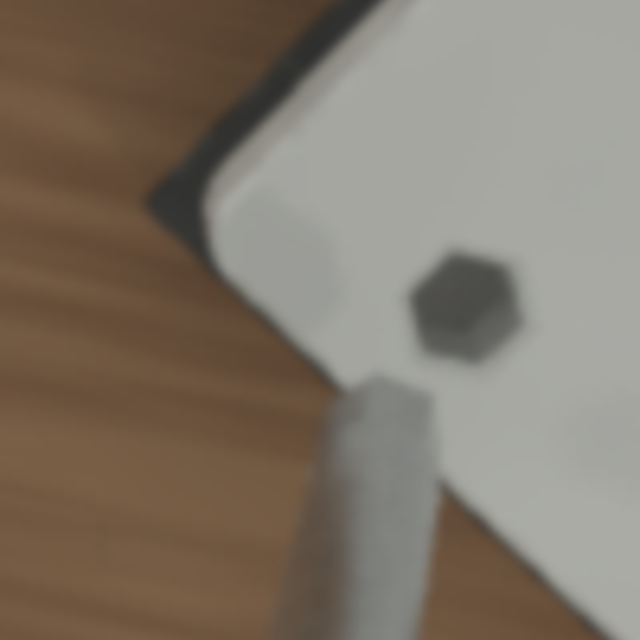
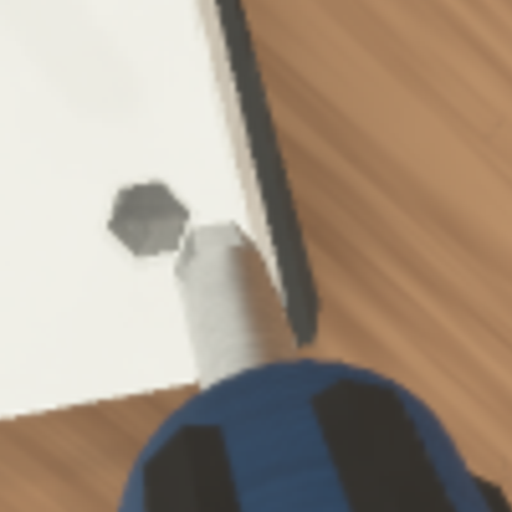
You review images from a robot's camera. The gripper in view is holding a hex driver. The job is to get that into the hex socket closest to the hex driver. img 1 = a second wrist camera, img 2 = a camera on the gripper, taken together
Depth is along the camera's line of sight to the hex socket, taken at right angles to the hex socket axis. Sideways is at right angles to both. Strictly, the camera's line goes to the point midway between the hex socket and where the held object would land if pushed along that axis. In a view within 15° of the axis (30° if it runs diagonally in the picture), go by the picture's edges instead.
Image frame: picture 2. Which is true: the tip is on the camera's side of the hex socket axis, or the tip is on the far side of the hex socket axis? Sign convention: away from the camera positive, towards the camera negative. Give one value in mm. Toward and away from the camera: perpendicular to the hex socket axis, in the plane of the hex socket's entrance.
-4.4

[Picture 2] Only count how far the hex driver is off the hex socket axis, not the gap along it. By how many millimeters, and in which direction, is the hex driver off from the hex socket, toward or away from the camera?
4.4 mm toward the camera

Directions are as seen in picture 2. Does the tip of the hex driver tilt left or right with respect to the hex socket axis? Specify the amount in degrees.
11.6° left

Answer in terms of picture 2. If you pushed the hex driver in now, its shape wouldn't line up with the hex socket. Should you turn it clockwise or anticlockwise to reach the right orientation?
Turn it anticlockwise.
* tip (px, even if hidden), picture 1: (385, 426)
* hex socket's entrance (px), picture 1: (468, 312)
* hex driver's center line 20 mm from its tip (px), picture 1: (361, 542)
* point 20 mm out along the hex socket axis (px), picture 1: (507, 378)
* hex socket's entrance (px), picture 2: (146, 222)
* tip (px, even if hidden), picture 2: (217, 258)
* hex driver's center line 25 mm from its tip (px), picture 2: (242, 342)
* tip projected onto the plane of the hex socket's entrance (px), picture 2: (232, 222)
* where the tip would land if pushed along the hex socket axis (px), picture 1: (367, 380)

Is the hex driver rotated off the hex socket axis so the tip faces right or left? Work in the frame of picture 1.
right

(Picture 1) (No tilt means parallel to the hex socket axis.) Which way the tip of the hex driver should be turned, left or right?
It should be turned to the left.
